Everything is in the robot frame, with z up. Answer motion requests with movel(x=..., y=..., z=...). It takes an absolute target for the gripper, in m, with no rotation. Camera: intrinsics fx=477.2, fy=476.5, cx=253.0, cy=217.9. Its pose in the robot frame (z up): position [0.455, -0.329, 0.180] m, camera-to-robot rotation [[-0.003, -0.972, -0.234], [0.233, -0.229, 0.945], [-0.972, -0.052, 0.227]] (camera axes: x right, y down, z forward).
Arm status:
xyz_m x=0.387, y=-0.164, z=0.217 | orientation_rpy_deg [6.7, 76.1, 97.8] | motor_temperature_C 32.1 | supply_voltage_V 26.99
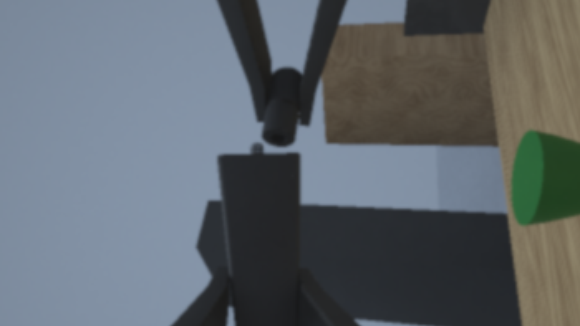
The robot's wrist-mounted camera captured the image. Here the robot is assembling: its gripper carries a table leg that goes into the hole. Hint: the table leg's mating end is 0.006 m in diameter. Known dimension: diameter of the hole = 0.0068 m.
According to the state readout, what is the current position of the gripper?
x=0.387, y=-0.164, z=0.217
